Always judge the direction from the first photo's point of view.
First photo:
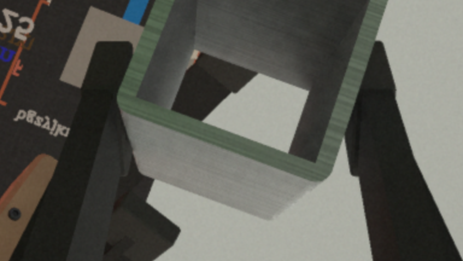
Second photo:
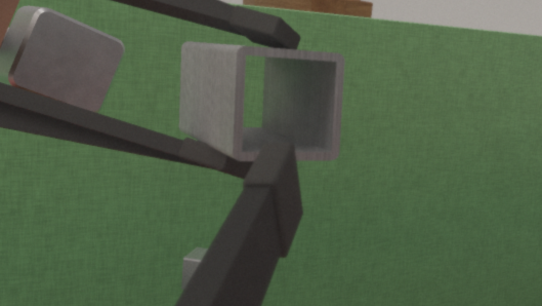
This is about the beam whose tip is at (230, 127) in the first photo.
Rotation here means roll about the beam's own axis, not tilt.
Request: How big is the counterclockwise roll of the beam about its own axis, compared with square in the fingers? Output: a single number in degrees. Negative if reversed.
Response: -19.6
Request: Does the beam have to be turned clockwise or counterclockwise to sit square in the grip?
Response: Counterclockwise
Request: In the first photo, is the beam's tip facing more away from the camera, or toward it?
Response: Away
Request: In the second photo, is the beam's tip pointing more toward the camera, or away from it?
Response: Toward
